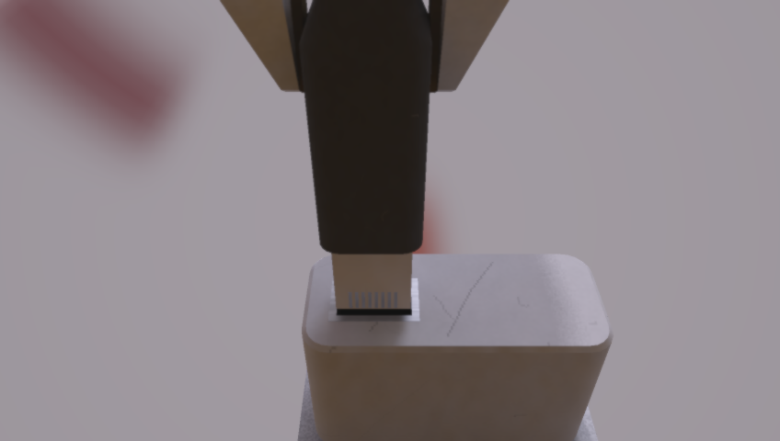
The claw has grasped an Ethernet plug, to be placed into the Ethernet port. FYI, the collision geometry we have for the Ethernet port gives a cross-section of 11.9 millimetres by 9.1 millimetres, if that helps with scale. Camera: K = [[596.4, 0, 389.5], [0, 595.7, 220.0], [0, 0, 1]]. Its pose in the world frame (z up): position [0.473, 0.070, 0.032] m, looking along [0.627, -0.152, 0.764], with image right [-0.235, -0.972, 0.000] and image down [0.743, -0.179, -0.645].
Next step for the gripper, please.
It's lined up and straight, so guide it straight in.
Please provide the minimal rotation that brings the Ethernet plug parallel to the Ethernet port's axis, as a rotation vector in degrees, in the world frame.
[0, 0, 0]
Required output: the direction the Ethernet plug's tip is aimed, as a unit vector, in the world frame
[0.97, -0.24, 0.00]
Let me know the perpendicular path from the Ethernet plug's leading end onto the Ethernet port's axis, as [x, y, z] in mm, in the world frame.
[0.0, -0.1, 0.1]
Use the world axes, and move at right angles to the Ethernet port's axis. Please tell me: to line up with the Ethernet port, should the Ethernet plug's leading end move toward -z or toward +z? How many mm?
0.1 mm +z
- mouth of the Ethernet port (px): (374, 299)
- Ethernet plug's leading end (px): (373, 294)
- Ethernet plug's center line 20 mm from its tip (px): (371, 195)
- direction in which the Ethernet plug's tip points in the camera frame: [0.00, 0.76, 0.64]
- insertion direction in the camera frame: [0.00, 0.76, 0.65]
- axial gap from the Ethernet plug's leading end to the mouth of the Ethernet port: 1.3 mm
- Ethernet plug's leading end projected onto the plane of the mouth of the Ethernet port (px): (374, 299)
